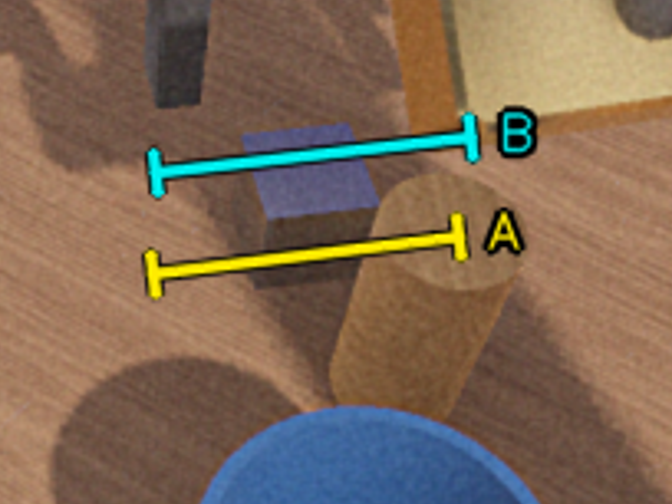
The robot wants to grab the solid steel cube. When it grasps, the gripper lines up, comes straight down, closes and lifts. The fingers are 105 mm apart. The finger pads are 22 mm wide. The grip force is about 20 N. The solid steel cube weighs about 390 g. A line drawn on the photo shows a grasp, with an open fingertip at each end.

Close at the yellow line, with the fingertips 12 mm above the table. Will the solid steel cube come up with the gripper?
Yes.
